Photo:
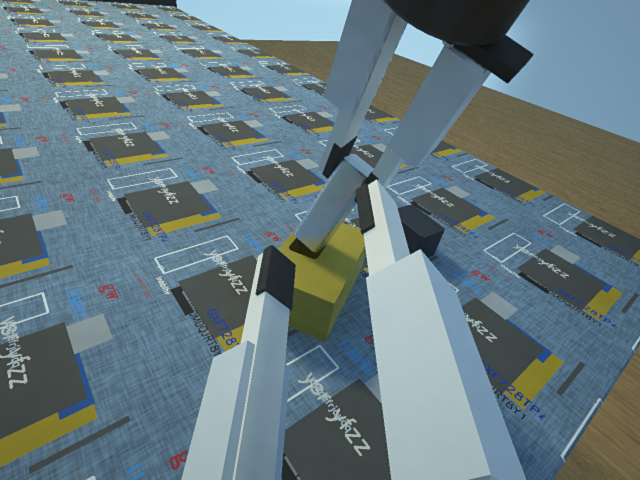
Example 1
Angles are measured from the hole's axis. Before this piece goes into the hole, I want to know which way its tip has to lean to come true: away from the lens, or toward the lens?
Away from the lens
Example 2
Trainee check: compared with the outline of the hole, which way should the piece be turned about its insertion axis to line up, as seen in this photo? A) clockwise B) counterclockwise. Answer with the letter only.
B
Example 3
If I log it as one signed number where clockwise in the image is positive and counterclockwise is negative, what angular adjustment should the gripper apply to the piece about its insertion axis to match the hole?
-9°
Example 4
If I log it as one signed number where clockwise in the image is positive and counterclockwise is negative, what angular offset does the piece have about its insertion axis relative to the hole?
9°
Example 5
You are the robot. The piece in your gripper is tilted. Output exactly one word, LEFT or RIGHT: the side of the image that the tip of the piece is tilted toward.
LEFT
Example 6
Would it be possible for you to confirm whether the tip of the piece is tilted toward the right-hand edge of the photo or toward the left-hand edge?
It is tilted toward the left-hand edge.
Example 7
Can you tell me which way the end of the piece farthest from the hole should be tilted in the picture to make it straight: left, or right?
Left
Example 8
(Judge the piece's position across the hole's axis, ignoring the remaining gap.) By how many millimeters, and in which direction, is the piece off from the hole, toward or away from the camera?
2.0 mm away from the camera
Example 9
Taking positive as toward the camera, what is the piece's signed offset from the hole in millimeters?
-2.0 mm
